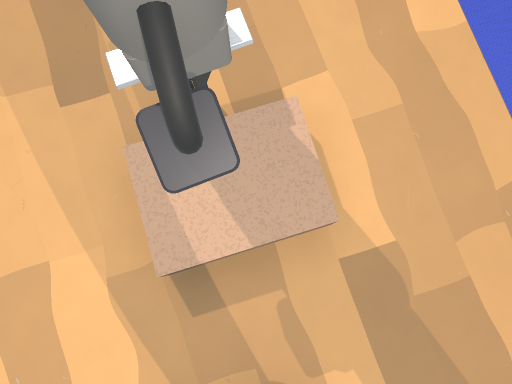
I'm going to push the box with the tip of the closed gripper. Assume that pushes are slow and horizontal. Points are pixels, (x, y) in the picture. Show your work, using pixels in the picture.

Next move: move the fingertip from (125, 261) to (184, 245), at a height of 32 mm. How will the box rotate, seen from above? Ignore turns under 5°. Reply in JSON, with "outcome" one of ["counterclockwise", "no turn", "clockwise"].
Center of mass: (231, 187)
Looking along the push, its line passes 34 mm right of the center of mass.
Pushing on the right turns it counterclockwise.
Answer: {"outcome": "counterclockwise"}
